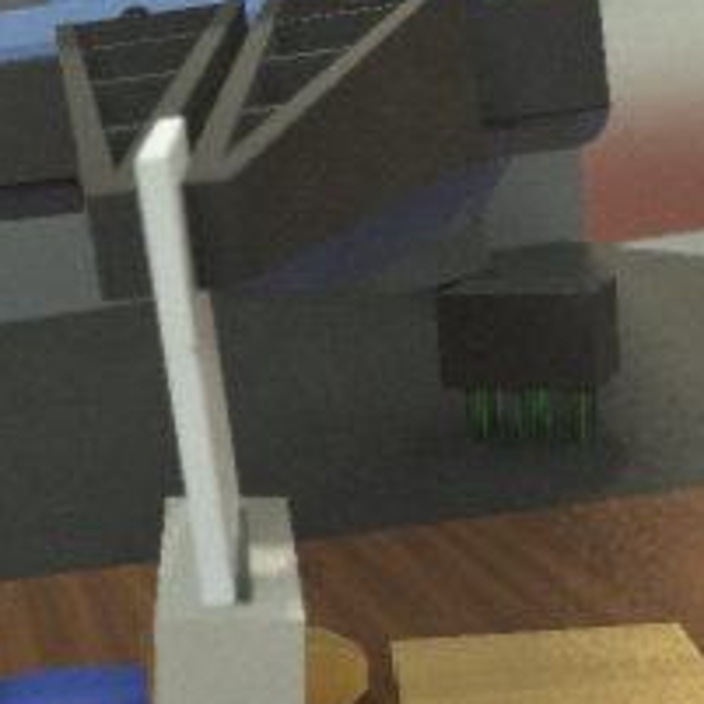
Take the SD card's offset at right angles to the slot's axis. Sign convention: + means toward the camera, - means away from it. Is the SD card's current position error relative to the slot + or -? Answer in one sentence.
The error is +.

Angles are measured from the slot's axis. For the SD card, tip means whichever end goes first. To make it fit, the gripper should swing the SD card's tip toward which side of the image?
Left

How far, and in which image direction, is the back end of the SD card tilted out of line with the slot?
8° to the left

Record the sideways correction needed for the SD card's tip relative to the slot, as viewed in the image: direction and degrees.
Left, 8°

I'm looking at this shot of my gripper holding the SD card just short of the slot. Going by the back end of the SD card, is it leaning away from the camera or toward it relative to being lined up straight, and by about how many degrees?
Toward the camera, 3°

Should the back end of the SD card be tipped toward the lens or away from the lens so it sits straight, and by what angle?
Away from the lens, 3°

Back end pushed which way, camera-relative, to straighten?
Away from the camera.

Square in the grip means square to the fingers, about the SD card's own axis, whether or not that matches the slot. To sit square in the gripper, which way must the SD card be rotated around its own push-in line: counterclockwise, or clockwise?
It must be rotated clockwise, by 4 degrees.

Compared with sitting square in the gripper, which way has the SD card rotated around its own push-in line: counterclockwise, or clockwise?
It has rotated counterclockwise, by 4 degrees.

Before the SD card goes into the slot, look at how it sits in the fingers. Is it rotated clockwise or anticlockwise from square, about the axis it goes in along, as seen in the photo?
It's rotated anticlockwise from square.
